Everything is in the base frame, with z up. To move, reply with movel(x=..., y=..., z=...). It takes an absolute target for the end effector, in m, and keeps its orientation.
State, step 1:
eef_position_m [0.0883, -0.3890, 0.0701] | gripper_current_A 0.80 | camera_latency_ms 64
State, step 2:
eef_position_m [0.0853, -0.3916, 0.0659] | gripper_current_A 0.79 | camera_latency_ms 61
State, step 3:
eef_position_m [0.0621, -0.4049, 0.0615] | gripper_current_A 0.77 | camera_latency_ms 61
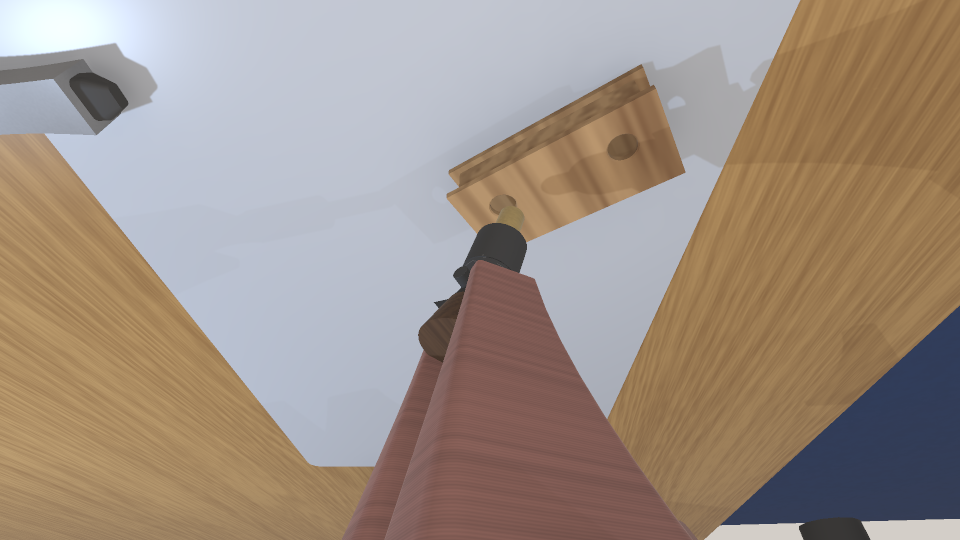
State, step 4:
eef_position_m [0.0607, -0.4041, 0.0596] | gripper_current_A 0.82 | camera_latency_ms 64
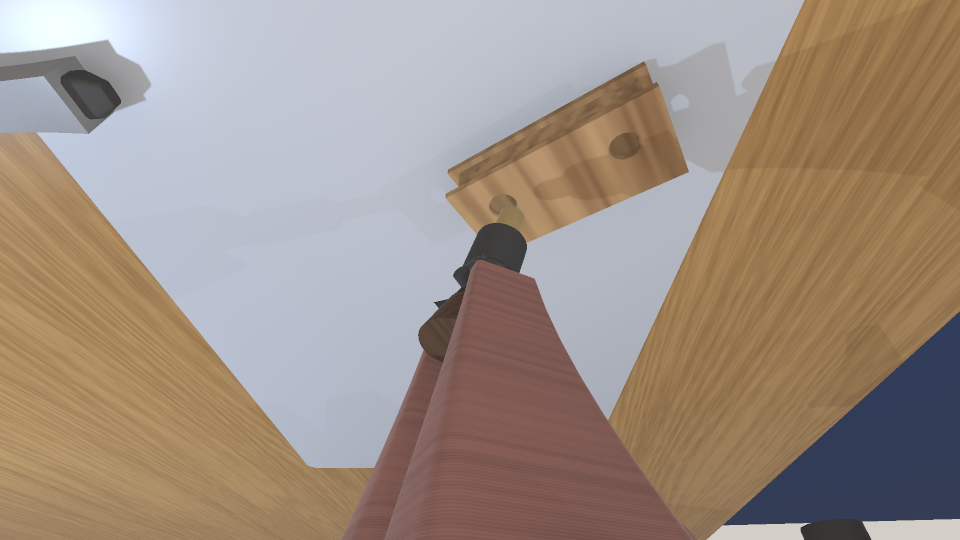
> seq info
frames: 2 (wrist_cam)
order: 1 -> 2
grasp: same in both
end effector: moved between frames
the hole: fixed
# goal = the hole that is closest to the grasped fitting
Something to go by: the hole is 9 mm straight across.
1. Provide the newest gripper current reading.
0.82 A
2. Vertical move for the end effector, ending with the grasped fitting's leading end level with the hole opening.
movel(x=0.0607, y=-0.4041, z=0.0499)
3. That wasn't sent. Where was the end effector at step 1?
[0.0883, -0.3890, 0.0701]
